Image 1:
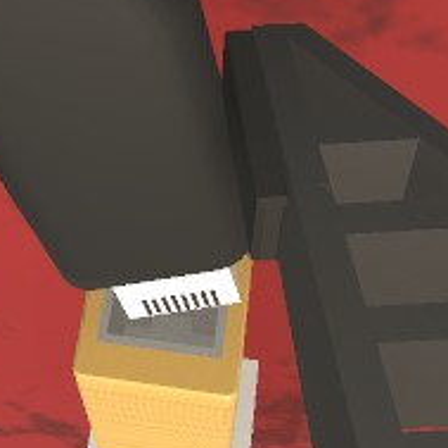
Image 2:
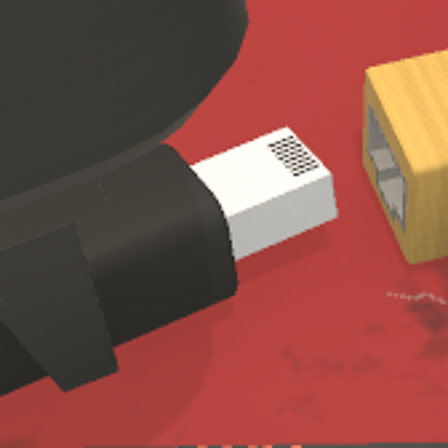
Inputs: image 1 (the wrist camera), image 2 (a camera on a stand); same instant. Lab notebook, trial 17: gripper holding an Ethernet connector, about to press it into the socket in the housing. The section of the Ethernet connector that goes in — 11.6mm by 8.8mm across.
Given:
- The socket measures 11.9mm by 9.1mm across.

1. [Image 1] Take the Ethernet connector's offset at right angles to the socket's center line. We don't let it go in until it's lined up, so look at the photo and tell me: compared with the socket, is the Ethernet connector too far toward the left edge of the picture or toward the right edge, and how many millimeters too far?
Toward the right edge, 2.1 mm
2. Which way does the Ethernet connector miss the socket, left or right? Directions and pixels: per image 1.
right
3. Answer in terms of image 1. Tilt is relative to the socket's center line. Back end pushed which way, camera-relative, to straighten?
Toward the camera.
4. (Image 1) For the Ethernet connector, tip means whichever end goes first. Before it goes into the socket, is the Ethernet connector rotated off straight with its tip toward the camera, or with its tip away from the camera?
It's rotated with its tip toward the camera.
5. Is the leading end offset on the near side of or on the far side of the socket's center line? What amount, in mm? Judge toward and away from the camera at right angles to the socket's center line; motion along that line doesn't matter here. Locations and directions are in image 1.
Near side, 0.3 mm
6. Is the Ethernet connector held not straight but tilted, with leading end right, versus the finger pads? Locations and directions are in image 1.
Yes
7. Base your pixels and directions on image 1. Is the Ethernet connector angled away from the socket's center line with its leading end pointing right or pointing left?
Right
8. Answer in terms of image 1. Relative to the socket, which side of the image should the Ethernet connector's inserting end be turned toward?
Left
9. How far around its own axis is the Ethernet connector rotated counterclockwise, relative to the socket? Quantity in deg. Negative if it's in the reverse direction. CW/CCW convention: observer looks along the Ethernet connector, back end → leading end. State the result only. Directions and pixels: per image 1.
+13
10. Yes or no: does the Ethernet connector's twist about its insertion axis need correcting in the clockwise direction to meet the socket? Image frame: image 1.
Yes
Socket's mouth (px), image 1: (164, 312)
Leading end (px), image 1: (182, 282)
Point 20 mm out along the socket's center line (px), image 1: (158, 233)
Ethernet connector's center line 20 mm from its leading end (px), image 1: (139, 184)
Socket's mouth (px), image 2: (386, 166)
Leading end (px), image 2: (313, 170)
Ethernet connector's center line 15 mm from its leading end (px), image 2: (202, 217)
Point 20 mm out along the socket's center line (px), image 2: (229, 204)
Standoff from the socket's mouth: 8.8 mm
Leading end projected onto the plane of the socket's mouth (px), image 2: (381, 154)
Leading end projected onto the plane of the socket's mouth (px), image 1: (182, 314)
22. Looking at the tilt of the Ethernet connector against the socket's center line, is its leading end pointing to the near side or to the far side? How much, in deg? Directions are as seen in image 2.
Far side, 6 deg
